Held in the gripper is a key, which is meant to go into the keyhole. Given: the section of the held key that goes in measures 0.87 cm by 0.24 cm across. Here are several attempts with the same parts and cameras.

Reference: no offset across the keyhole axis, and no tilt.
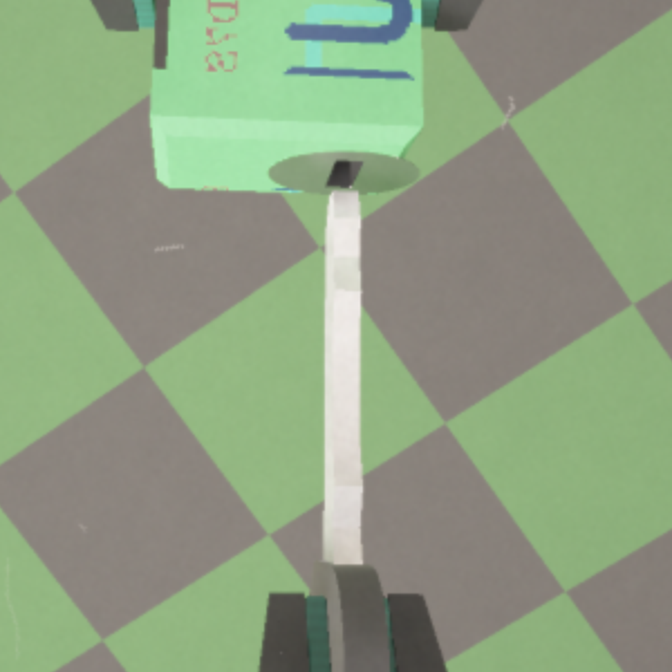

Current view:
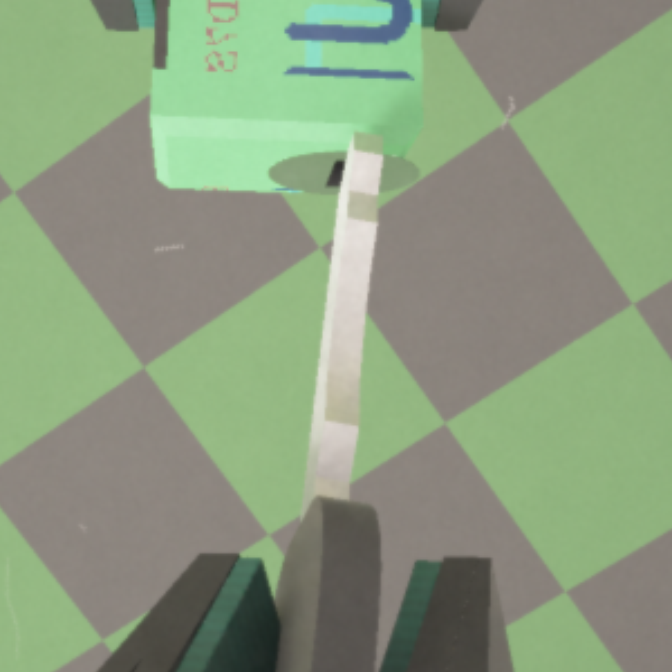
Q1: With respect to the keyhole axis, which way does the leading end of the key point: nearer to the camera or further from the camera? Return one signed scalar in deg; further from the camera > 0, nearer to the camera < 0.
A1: 18.0
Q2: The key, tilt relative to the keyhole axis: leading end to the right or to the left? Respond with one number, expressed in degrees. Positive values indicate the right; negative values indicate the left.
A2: 5.4
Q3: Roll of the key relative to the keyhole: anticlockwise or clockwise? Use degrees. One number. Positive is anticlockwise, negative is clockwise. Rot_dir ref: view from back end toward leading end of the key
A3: -2.0
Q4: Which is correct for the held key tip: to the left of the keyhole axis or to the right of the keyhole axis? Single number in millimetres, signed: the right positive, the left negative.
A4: 2
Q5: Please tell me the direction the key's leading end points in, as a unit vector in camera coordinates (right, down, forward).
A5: [0.12, -0.83, 0.54]

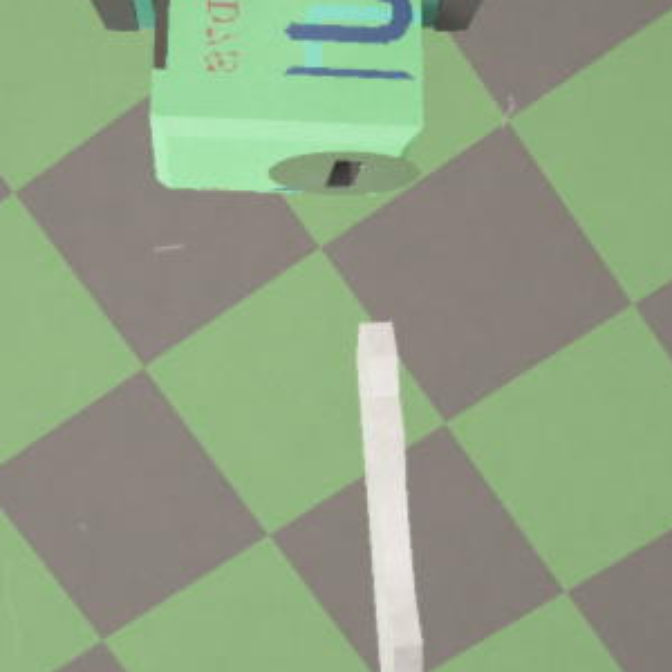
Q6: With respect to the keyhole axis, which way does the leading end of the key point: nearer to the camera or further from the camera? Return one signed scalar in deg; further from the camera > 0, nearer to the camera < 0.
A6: -9.0
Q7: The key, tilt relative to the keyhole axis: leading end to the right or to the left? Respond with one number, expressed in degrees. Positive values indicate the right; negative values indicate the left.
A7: -4.2
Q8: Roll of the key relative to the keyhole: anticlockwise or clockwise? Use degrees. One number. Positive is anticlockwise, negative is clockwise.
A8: -0.8
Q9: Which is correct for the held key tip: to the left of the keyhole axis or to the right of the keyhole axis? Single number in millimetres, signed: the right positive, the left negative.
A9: 3
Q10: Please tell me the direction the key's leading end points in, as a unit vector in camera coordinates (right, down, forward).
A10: [-0.07, -0.99, 0.11]

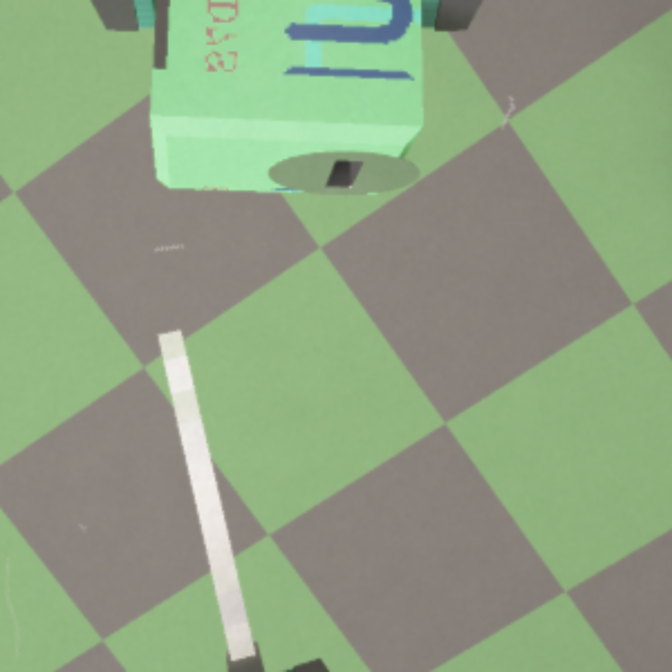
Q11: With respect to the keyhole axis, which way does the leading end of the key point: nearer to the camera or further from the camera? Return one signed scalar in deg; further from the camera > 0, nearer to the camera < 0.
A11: -1.3
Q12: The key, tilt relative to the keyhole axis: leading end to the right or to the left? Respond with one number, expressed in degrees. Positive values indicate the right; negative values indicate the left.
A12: -15.1
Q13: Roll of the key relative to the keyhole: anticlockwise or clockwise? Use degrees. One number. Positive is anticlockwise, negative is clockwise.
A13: 1.3
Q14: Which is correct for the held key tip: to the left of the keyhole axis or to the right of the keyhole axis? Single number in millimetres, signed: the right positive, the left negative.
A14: -17
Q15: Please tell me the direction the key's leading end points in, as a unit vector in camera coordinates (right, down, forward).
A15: [-0.25, -0.94, 0.22]

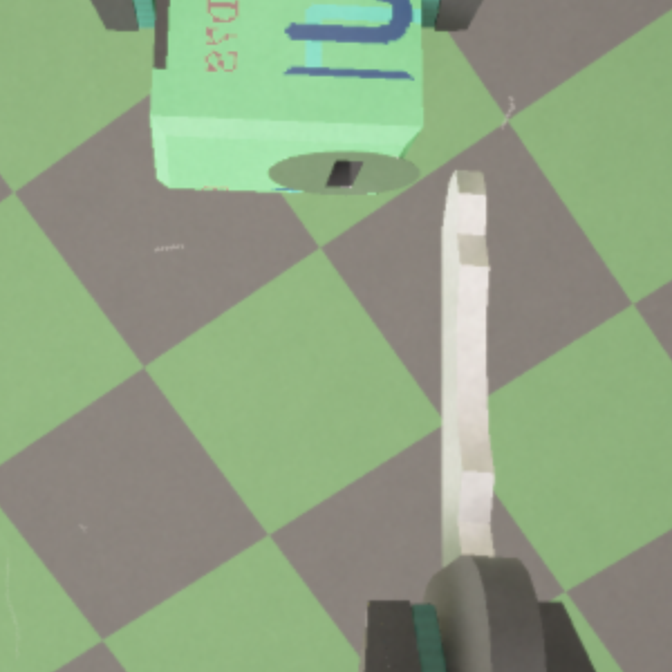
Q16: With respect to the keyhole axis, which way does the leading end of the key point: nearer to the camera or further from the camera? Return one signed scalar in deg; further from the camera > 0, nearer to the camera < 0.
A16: 11.2
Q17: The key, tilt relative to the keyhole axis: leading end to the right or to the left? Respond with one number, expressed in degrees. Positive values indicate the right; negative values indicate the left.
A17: 1.7
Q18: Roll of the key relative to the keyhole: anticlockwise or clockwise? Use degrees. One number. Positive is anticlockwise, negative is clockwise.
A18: 1.0
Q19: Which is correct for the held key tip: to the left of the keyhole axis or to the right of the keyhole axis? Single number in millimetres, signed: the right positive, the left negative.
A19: 11
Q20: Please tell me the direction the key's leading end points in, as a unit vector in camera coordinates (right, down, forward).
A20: [0.06, -0.90, 0.44]

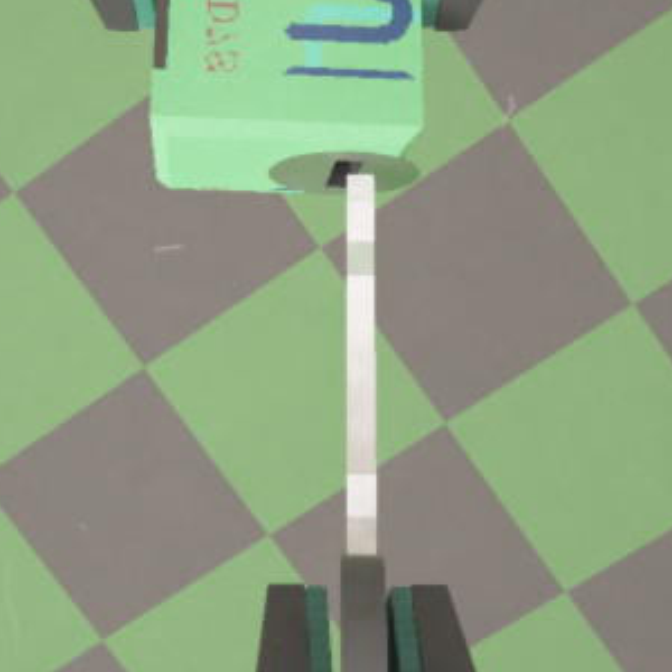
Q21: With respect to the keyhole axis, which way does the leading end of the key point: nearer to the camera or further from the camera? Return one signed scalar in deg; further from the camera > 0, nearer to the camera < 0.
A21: 0.0
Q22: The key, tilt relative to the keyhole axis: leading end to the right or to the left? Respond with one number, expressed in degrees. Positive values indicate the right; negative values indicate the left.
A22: 0.0
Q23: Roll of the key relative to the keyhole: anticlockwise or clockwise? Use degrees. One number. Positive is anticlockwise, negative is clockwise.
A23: 7.7
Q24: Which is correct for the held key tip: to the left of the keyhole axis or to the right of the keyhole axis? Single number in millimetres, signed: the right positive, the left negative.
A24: 2
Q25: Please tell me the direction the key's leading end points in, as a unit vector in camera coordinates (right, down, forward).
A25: [0.01, -0.97, 0.26]

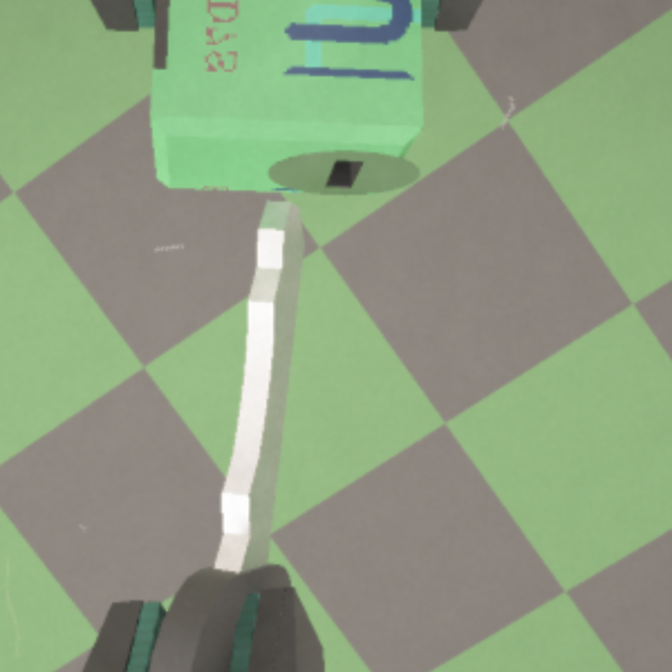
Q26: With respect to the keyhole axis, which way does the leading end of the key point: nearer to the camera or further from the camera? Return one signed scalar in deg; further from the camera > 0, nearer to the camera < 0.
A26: -4.4
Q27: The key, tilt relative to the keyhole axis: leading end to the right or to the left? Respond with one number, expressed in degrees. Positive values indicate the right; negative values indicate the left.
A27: 6.0
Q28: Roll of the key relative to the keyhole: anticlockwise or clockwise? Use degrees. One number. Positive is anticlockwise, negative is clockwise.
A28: 21.9
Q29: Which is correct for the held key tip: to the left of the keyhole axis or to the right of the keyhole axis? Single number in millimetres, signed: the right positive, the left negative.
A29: -6
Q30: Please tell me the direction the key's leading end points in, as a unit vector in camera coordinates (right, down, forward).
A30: [0.12, -0.98, 0.18]

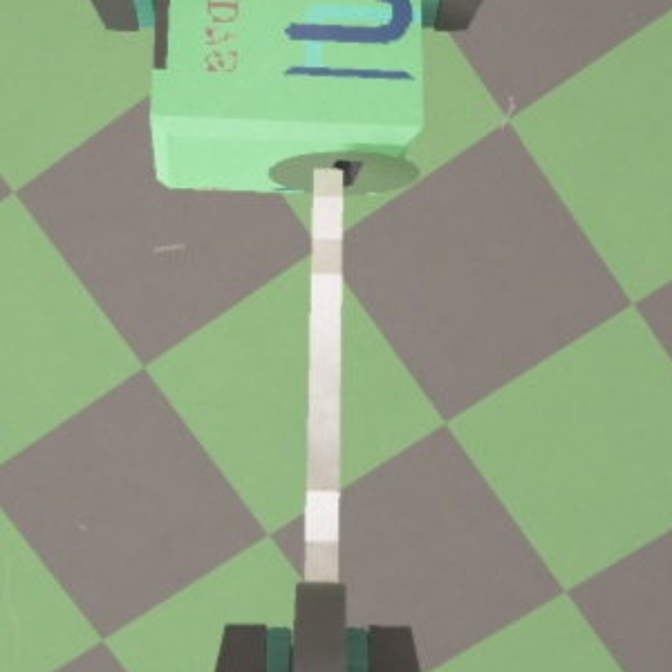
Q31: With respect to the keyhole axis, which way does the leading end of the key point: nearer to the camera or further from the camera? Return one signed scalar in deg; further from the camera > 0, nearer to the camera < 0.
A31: 5.1
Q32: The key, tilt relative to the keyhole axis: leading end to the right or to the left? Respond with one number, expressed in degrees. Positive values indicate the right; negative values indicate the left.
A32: 0.6
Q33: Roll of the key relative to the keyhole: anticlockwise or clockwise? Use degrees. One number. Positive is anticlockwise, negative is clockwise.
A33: 6.6
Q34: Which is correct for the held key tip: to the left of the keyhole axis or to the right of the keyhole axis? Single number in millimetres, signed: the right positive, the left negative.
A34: -1
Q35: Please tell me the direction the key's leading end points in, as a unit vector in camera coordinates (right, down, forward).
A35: [0.03, -0.94, 0.35]
